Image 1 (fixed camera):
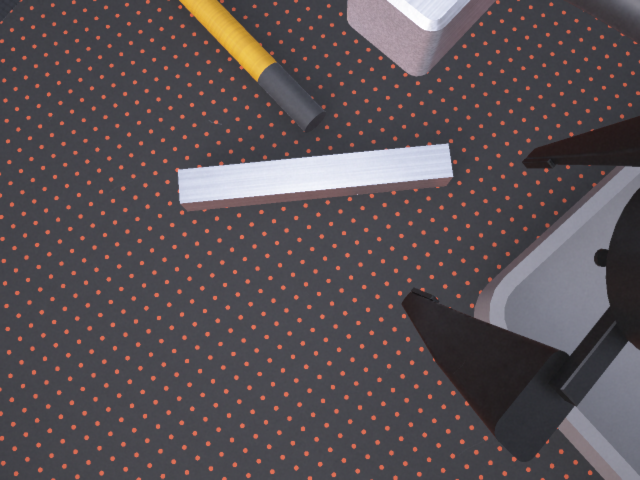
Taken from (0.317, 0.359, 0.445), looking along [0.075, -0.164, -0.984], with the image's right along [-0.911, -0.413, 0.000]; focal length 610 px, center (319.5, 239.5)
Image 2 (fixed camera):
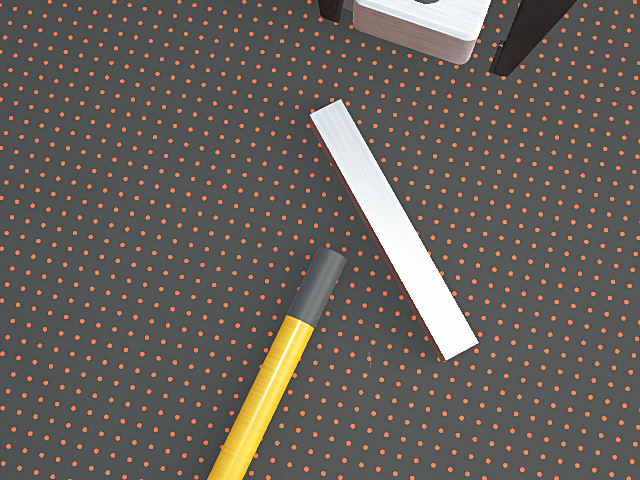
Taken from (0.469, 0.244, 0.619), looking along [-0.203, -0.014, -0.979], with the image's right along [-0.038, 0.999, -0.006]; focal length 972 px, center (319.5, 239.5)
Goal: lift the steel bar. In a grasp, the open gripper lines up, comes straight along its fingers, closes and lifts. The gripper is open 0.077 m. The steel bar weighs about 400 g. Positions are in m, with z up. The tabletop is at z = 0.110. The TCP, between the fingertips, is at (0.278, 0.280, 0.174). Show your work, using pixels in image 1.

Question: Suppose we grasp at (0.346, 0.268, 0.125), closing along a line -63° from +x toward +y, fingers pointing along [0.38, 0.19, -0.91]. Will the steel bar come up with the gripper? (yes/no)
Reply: Open fingertips: (337, 107) and (345, 244)
Their height above the table: 0.015 m
Way in: clear.
The fingers overlap it by 0.005 m from their tips.
Width at the pads: 0.018 m
Once gripped, the pads press on it head-on.
Weight: about 400 g
Center of mass: (315, 178)
The pads can hold that.
Answer: yes
